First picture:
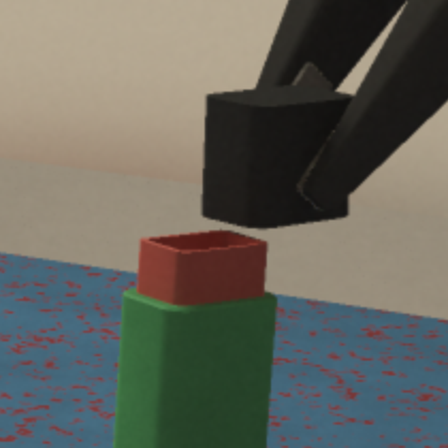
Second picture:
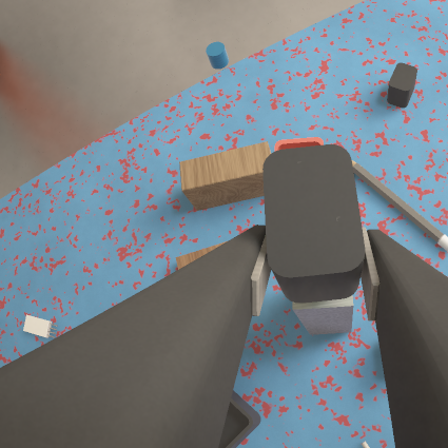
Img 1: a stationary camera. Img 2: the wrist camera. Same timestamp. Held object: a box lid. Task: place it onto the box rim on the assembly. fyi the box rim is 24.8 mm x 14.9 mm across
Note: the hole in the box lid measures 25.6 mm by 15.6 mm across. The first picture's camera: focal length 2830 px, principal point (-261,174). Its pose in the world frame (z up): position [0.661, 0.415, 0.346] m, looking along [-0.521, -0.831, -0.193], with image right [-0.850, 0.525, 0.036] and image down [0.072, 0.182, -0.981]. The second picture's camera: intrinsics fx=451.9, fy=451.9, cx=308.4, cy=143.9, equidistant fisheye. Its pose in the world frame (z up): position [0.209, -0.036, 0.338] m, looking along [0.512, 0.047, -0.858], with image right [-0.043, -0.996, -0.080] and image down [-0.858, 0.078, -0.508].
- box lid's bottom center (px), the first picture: (274,215)
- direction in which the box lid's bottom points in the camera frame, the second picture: [0.06, 0.52, 0.85]
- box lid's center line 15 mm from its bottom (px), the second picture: (313,226)
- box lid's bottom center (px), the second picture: (316,246)
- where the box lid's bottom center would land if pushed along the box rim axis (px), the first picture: (273,228)
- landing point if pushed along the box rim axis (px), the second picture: (317,249)

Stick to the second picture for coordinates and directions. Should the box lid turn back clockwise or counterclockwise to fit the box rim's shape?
clockwise

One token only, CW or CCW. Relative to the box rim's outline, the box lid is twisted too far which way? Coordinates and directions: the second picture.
CCW
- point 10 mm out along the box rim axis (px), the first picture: (207,194)

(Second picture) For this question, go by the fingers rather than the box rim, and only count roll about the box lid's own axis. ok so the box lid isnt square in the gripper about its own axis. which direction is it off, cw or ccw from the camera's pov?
ccw

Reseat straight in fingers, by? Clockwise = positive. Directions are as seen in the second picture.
+8°

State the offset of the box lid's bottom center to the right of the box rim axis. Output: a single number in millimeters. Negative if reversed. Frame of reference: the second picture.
0.3
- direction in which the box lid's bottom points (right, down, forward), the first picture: [-0.01, 0.98, 0.18]

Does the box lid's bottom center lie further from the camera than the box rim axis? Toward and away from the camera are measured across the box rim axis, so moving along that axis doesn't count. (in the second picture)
no
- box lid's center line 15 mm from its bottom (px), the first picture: (277,147)
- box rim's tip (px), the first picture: (204,240)
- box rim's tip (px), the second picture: (300,174)
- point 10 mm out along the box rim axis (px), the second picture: (296,158)
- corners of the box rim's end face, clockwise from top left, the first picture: (135,238), (225,229), (272,243), (181,253)

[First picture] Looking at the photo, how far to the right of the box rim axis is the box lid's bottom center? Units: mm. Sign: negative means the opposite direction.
14.4

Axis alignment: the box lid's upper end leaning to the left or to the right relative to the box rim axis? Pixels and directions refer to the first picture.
left
